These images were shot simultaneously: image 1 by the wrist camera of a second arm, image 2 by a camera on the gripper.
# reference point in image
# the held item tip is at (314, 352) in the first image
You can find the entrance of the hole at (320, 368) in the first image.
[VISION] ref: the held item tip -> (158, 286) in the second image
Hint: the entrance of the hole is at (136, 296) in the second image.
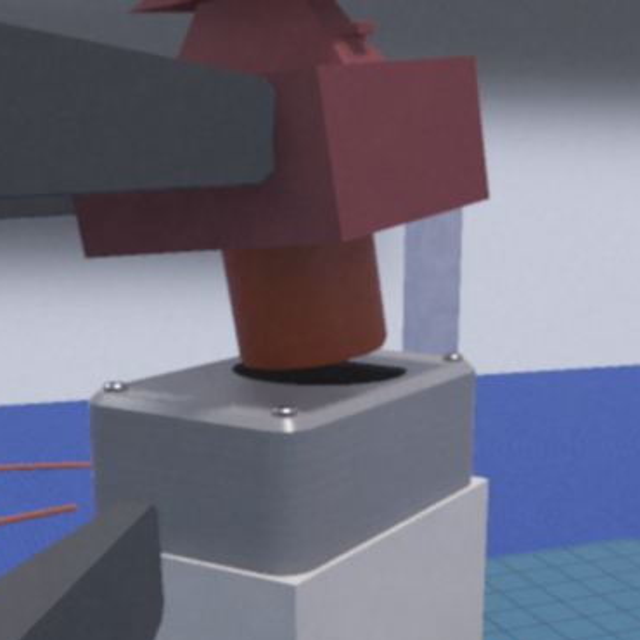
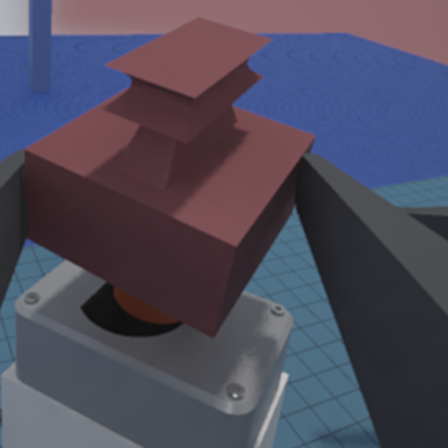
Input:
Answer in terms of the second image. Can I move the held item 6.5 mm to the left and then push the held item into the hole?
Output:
Not yet. Tilt the held item's rear end 2 degrees to the left and 8 degrees away from the viewer, pivoting on its bottom. Then make that move, and push it straight in.
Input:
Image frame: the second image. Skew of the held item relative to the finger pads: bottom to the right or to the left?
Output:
Left
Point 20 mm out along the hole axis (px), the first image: (320, 272)
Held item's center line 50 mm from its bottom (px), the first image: (275, 95)
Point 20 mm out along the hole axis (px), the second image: (141, 241)
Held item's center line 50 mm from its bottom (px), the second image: (180, 151)
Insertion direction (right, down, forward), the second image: [-0.09, 0.93, 0.37]
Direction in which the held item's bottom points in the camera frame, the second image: [-0.12, 0.86, 0.50]
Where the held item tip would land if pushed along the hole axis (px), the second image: (157, 298)
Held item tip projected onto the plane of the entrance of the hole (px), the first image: (314, 374)
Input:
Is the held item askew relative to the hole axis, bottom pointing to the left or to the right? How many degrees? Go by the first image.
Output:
Right, 9 degrees
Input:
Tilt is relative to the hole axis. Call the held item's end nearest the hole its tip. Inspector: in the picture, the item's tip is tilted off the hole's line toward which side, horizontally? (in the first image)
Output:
Right
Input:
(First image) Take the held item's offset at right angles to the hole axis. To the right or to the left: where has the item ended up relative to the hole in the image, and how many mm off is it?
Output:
To the left, 1.1 mm
